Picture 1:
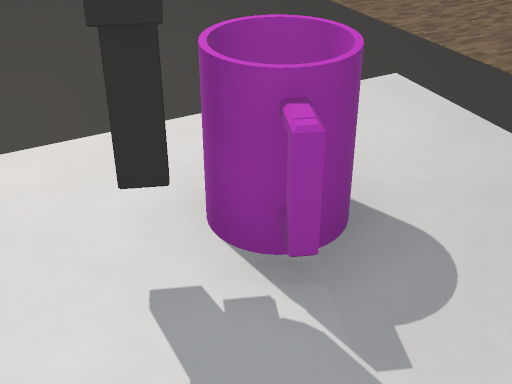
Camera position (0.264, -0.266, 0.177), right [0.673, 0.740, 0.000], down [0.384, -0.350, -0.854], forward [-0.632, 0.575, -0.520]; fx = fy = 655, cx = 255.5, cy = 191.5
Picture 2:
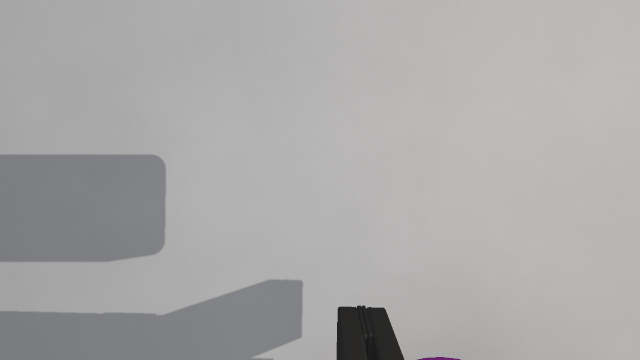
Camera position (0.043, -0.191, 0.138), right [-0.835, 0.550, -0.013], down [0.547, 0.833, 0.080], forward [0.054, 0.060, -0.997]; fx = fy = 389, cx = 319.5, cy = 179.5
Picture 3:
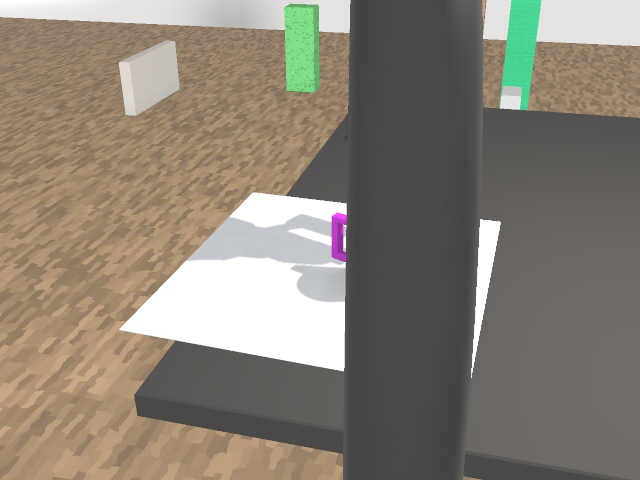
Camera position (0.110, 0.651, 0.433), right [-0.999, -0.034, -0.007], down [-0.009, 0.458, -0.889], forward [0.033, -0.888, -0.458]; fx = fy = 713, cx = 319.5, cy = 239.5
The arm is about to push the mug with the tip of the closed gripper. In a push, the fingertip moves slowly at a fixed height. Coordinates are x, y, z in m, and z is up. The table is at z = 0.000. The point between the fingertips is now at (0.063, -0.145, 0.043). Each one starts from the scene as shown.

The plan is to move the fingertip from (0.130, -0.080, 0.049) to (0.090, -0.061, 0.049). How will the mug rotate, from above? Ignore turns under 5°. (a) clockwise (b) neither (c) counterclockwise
c

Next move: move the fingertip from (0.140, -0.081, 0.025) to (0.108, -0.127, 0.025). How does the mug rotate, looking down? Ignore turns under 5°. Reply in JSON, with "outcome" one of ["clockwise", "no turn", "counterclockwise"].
{"outcome": "clockwise"}

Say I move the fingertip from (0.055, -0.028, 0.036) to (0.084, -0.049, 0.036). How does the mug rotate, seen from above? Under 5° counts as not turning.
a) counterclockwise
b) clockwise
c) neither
b
